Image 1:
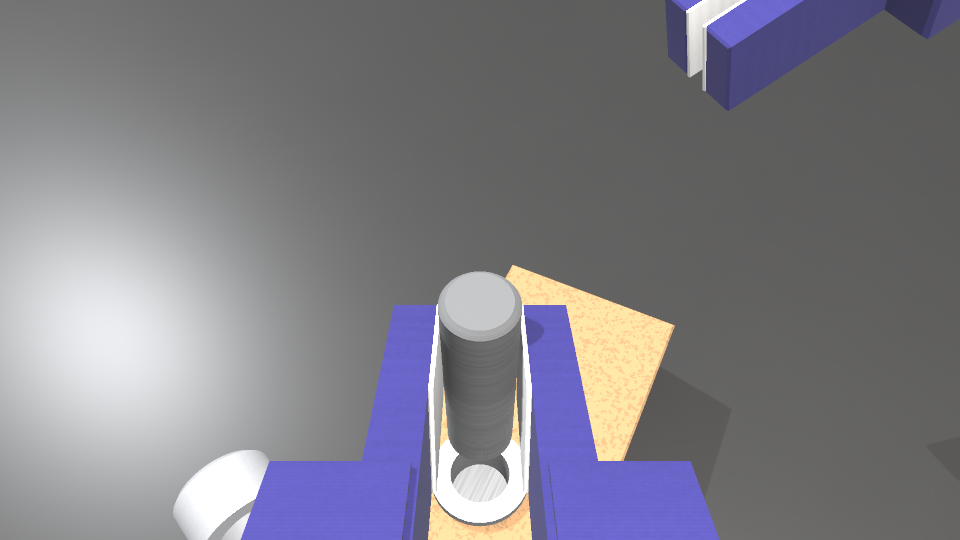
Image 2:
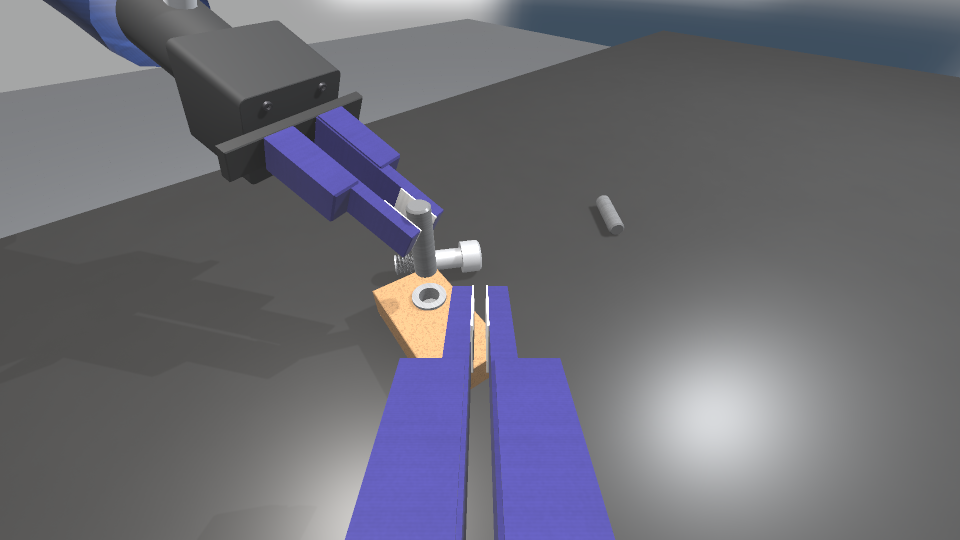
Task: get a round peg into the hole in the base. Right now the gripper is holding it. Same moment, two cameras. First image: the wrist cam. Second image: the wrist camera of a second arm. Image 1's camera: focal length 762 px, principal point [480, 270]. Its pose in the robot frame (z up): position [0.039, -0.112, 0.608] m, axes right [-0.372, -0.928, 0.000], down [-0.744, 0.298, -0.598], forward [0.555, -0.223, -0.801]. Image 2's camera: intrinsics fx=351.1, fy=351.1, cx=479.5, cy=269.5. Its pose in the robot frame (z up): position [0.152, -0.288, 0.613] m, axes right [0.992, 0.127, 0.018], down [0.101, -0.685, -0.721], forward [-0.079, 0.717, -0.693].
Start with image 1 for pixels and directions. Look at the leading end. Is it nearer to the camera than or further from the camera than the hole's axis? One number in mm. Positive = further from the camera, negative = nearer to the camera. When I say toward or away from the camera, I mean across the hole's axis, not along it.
0.0

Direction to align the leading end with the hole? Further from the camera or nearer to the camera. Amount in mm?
0.0 mm

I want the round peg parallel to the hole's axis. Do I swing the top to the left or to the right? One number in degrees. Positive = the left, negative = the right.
0
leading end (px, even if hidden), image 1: [479, 432]
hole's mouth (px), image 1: [479, 473]
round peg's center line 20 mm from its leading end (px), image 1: [479, 386]
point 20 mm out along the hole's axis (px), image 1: [479, 436]
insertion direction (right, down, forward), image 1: [0.00, 0.60, 0.80]
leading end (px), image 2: [426, 271]
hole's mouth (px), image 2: [429, 295]
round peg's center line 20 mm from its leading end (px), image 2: [423, 246]
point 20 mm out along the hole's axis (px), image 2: [426, 273]
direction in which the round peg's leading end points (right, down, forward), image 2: [-0.02, 0.72, 0.69]
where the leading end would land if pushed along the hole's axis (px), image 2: [429, 295]
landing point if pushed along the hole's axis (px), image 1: [480, 473]
